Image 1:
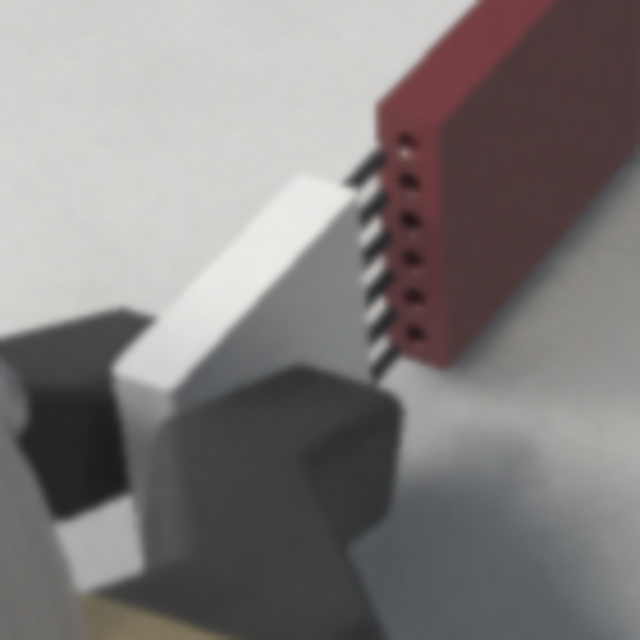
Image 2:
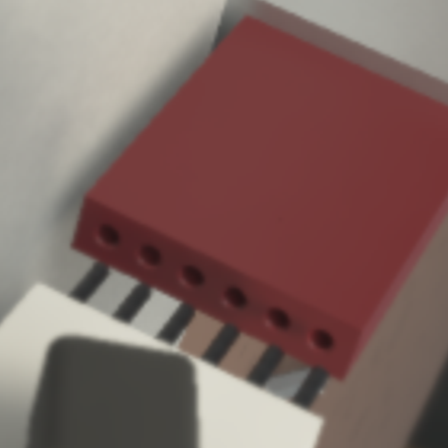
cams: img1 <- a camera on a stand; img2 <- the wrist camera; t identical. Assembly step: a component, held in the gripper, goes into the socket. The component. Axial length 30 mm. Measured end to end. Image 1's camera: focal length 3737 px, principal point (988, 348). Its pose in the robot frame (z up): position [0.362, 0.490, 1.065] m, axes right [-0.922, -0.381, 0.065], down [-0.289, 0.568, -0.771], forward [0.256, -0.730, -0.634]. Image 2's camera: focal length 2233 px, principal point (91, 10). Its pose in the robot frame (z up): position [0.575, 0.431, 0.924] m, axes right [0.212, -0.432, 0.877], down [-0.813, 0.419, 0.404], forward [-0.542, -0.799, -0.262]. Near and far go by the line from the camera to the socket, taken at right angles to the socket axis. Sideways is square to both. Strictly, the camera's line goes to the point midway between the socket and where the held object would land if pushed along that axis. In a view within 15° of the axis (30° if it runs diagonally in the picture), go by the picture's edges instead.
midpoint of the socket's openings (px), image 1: (411, 242)
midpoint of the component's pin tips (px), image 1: (387, 255)
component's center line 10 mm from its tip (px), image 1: (315, 335)
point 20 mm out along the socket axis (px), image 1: (266, 403)
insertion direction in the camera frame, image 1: [0.38, -0.57, 0.73]
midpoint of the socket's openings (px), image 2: (212, 288)
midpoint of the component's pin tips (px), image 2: (208, 321)
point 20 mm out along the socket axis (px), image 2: (94, 445)
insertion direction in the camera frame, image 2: [0.43, -0.42, 0.80]
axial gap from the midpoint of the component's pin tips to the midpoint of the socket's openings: 3.5 mm
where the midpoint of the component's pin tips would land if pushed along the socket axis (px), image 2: (227, 295)
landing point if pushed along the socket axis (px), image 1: (411, 229)
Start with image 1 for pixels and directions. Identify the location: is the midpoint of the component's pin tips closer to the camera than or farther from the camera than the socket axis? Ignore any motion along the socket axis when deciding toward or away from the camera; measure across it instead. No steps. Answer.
closer
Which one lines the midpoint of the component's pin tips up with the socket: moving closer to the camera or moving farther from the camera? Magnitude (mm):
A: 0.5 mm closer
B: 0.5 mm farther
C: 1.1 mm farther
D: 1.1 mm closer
C
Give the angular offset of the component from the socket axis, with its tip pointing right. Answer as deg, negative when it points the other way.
0
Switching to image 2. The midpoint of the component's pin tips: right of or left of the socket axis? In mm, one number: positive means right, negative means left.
1.2
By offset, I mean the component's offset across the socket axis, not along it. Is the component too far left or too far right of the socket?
right
